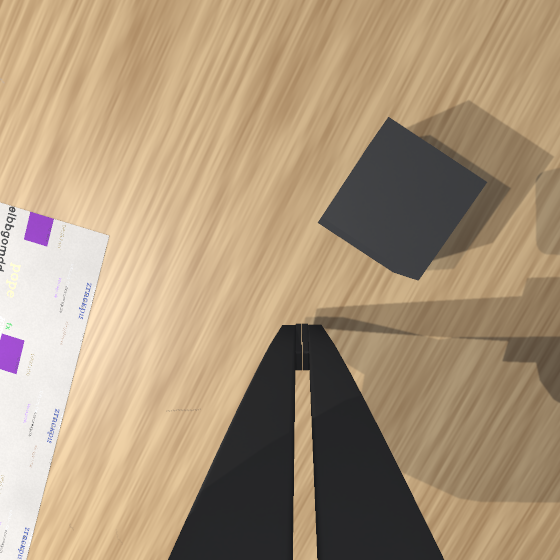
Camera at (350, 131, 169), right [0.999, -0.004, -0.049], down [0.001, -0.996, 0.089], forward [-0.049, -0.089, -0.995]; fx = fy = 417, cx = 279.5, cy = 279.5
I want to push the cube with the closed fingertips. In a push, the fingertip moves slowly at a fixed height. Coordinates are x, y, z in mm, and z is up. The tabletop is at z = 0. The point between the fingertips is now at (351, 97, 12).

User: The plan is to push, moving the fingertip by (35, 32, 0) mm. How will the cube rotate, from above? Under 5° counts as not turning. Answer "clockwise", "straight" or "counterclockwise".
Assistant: counterclockwise

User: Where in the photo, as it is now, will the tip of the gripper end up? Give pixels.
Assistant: (395, 246)
